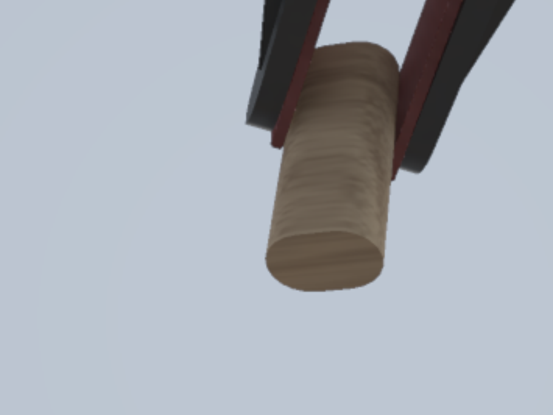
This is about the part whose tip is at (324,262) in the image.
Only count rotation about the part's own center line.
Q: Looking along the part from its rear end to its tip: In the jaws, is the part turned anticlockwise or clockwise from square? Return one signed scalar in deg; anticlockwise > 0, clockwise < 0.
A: -31
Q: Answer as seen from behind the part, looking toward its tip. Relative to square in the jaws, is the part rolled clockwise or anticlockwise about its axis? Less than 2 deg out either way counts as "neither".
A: Clockwise
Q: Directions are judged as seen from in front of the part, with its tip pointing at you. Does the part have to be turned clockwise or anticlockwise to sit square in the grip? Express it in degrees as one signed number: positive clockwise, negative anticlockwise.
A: +31
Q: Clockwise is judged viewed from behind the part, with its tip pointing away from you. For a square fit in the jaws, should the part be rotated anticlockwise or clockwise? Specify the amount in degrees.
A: Anticlockwise, 31 deg
